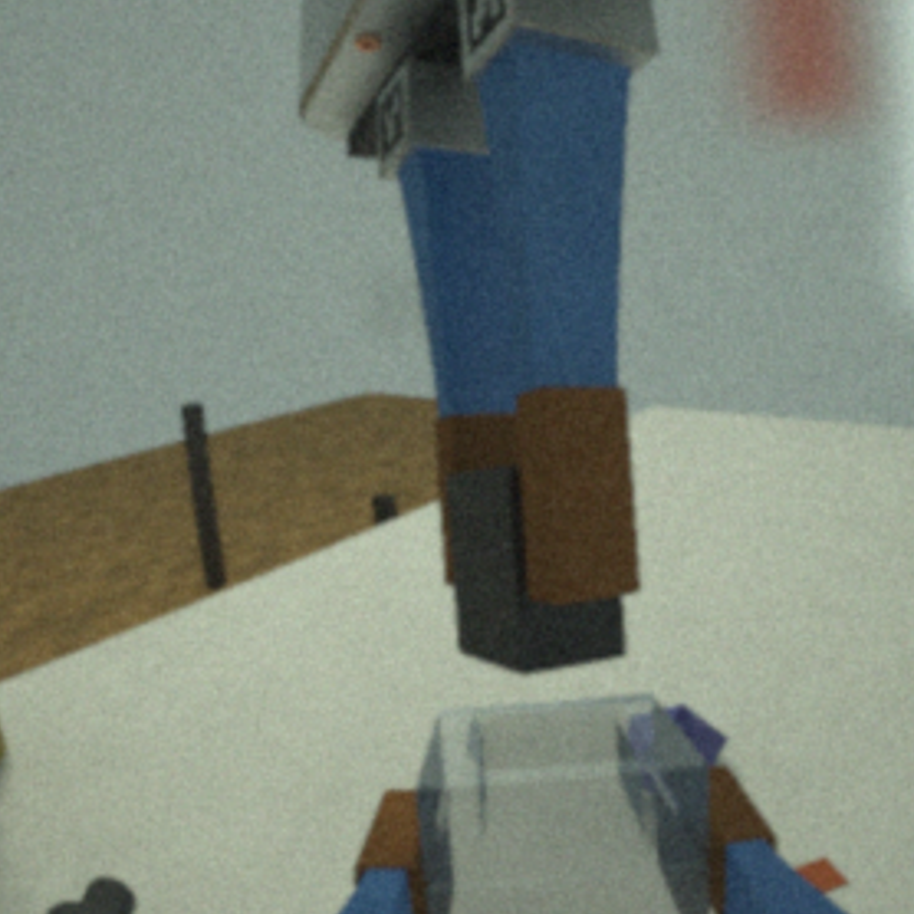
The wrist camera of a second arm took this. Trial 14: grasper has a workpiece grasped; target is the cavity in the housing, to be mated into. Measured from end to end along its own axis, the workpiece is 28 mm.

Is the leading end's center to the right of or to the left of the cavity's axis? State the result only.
left

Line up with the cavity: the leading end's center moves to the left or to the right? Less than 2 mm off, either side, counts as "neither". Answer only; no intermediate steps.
neither

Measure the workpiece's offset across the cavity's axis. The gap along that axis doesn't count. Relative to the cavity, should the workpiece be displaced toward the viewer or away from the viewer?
Away from the viewer

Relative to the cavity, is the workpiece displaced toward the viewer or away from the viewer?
Toward the viewer

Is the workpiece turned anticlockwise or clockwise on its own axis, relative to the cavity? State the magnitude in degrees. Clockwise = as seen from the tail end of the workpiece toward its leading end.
anticlockwise, 26 degrees

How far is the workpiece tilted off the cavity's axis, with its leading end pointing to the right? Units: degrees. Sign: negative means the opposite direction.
0

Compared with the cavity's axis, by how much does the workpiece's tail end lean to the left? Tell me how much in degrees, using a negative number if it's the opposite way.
0
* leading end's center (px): [538, 656]
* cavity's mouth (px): [553, 735]
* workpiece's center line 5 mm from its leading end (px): [536, 623]
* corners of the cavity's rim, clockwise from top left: [481, 717], [614, 707], [640, 754], [476, 767]
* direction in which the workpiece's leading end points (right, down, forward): [0.07, 0.99, -0.10]
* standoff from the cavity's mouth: 13.3 mm
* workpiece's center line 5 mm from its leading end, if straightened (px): [536, 623]
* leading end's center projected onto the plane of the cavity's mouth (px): [544, 741]
